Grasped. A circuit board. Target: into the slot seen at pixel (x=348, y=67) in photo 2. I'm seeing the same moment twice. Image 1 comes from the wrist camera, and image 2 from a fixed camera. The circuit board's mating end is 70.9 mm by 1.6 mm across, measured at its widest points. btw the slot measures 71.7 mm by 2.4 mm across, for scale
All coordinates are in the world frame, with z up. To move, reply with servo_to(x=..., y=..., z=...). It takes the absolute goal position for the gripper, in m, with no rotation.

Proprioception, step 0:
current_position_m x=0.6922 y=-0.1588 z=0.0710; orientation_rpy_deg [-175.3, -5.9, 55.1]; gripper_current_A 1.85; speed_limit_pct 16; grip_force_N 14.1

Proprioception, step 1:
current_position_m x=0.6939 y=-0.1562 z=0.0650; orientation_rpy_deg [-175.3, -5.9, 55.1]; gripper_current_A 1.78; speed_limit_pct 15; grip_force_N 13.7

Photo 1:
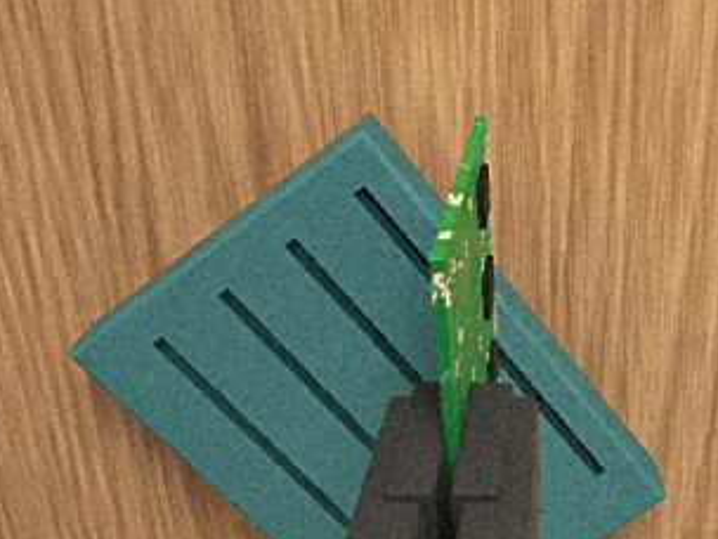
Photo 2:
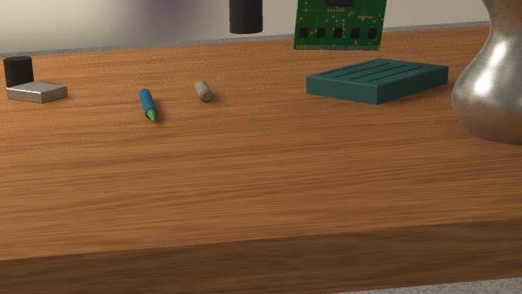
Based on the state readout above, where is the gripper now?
x=0.6939 y=-0.1562 z=0.0650

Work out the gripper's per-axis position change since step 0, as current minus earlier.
x=0.0017 y=0.0026 z=-0.0060
